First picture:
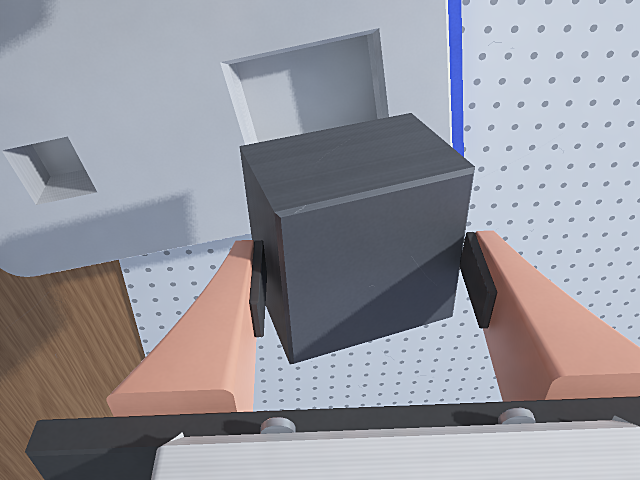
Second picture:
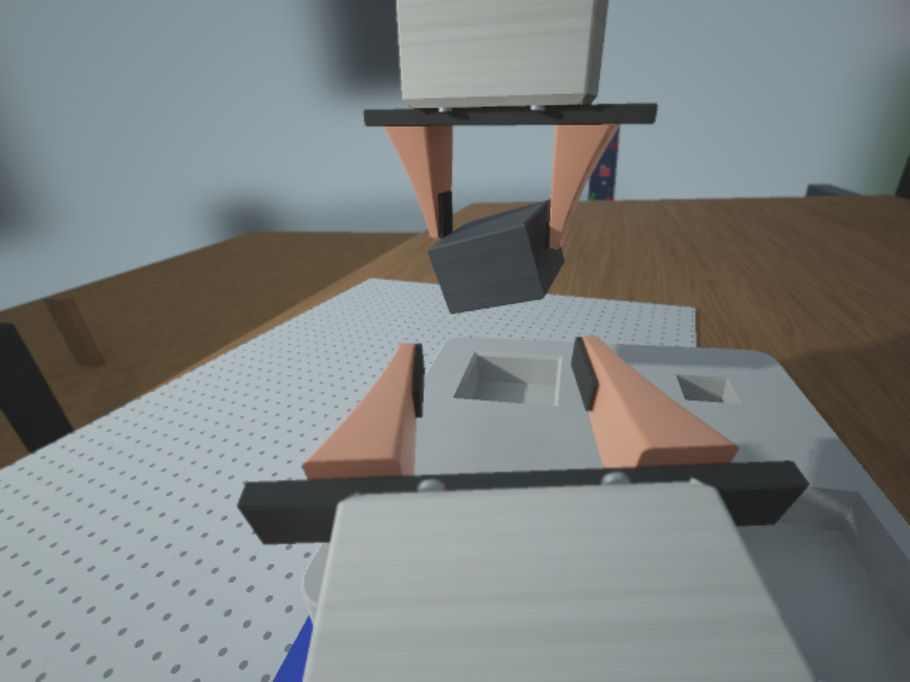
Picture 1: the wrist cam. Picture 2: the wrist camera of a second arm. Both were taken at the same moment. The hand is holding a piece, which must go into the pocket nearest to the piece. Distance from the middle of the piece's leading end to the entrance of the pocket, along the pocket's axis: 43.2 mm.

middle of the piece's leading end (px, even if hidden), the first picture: [329, 203]
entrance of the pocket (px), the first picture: [313, 117]
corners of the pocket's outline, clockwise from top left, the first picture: [228, 67], [373, 35], [388, 161], [263, 186]
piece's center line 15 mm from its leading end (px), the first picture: [352, 236]
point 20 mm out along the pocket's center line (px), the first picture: [319, 150]
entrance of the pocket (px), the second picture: [511, 375]
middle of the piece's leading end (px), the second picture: [509, 288]
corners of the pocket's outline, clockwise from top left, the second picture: [477, 352], [558, 357], [553, 403], [457, 396]
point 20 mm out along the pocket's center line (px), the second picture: [510, 337]
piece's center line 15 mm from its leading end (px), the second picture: [500, 255]
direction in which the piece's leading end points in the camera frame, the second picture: [0.32, 0.87, 0.37]
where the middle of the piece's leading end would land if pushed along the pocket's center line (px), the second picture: [511, 373]
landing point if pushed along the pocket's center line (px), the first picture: [315, 121]
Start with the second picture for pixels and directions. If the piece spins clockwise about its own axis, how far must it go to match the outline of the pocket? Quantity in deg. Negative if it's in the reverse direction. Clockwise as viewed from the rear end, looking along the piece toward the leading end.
-9
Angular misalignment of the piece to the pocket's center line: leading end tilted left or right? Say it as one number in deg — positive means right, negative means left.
15
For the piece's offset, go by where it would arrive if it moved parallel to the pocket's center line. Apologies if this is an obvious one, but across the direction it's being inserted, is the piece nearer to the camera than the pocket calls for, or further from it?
further
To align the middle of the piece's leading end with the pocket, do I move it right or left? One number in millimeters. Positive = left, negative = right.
0
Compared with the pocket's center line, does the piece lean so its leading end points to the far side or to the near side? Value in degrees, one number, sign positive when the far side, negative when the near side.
-2
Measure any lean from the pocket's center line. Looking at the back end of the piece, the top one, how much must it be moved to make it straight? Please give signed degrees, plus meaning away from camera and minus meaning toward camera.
-2°
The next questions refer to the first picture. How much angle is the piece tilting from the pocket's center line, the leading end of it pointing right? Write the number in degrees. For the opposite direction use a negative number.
-15
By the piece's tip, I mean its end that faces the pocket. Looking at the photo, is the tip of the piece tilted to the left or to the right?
To the left.
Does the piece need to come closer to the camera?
Yes.
